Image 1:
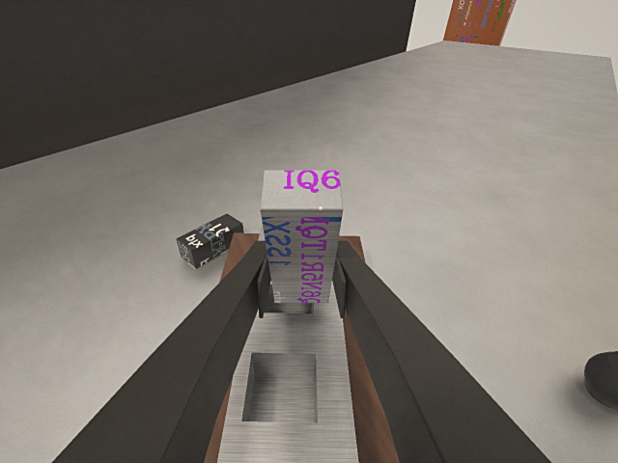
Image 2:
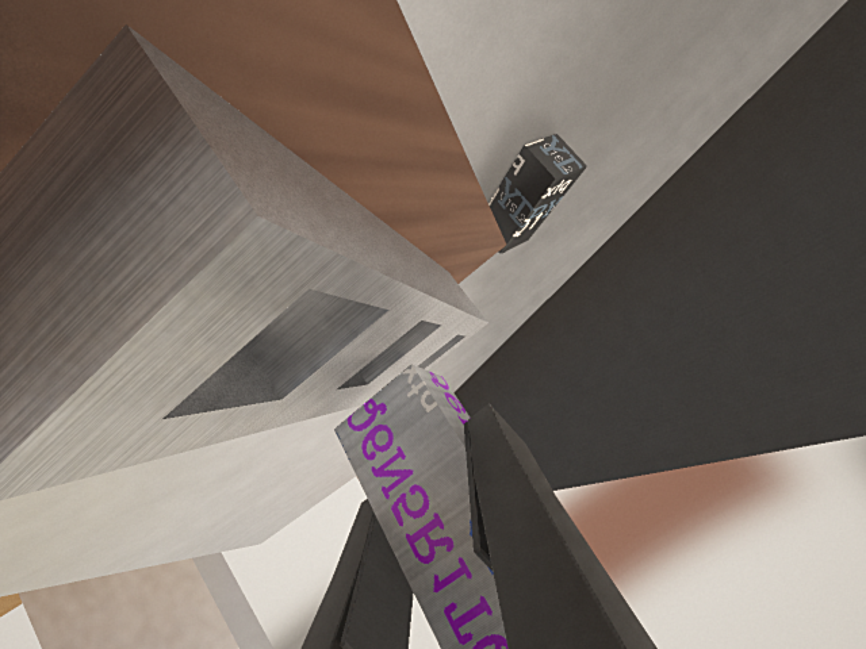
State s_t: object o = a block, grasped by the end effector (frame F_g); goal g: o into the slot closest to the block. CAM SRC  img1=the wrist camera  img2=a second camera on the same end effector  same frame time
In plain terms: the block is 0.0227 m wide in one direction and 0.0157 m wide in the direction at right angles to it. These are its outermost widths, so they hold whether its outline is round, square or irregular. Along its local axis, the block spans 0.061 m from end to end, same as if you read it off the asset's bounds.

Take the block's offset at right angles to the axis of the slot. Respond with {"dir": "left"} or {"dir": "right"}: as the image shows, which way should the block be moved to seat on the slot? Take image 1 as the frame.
{"dir": "left"}
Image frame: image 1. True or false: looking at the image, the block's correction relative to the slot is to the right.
False
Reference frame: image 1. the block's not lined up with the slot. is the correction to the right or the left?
to the left
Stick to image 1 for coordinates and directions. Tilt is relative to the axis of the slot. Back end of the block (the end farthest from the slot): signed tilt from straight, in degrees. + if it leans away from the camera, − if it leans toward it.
-16°
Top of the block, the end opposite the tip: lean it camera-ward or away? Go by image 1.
Away
